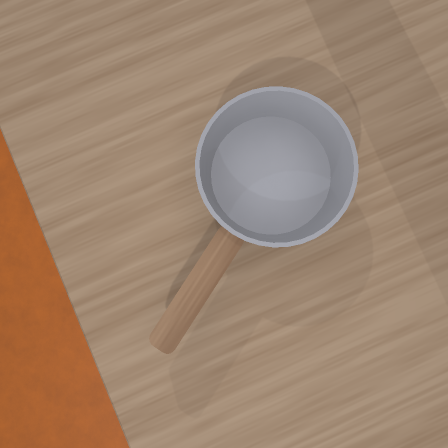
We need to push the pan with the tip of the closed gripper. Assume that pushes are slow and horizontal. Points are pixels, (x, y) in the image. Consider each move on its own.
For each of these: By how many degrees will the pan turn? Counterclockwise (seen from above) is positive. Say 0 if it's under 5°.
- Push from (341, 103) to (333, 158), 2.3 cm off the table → -19
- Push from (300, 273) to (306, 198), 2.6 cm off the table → 24
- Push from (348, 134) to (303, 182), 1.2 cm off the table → -20
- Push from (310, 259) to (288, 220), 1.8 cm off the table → 0
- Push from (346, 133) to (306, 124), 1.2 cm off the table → 16
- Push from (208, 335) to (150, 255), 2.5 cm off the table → -29
